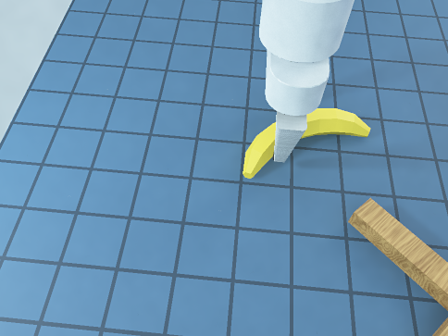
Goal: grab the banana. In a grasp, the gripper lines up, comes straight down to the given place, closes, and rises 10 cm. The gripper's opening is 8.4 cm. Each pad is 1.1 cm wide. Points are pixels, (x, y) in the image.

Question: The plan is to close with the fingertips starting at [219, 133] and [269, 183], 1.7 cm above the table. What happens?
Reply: It slips out as the fingers close.
